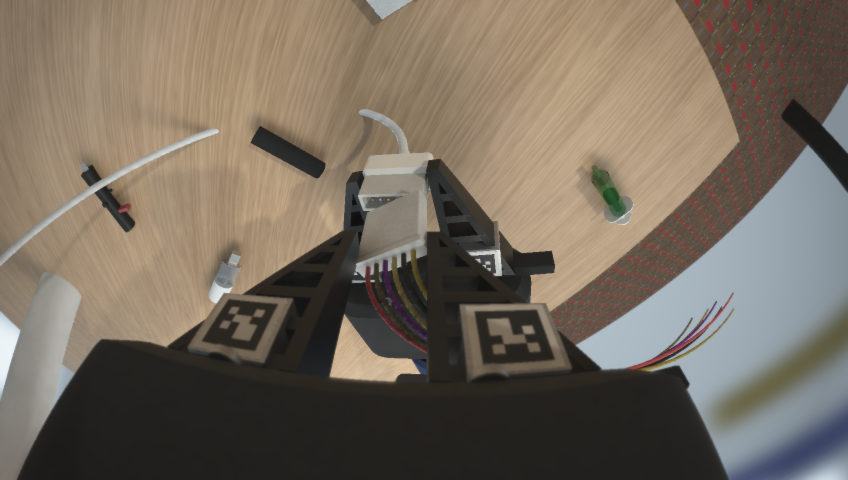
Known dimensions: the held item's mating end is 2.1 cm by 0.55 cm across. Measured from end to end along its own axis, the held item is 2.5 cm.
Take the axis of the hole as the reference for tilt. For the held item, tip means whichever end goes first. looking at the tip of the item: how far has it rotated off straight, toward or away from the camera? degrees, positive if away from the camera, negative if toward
+10°
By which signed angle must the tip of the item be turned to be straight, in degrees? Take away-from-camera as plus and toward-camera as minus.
-10°
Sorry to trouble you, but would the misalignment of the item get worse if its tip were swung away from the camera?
Yes
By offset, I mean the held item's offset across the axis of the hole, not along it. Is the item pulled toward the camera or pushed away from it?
pulled
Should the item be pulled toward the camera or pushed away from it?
pushed
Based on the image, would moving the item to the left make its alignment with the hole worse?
No
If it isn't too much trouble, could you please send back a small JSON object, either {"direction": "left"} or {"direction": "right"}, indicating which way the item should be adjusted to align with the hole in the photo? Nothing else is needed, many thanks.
{"direction": "left"}
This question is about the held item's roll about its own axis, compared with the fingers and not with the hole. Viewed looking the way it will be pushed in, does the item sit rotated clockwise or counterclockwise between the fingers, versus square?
counterclockwise
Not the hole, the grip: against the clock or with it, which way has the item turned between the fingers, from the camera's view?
against
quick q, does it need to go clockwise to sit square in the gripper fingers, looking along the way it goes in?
yes
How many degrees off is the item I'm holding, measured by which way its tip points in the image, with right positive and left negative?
-4°
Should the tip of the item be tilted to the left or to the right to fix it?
The tip should be tilted to the right.
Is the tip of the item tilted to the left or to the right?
The tip is tilted to the left.
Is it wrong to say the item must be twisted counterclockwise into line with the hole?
Yes
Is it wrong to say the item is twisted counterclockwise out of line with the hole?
No
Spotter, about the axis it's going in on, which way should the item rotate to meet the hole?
Clockwise
